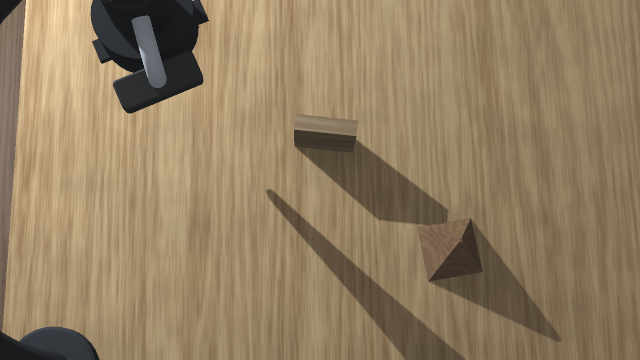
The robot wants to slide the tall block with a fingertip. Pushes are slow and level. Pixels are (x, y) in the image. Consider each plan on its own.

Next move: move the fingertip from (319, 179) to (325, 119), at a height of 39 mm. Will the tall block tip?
Yes.

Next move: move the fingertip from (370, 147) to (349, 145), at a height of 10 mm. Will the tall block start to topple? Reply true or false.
false

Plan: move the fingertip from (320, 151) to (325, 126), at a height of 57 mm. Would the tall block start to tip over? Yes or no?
Yes

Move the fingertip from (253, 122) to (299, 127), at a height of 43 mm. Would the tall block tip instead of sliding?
No

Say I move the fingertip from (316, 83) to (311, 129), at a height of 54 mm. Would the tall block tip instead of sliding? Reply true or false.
true

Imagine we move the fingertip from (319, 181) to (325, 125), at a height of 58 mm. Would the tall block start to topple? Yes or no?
Yes
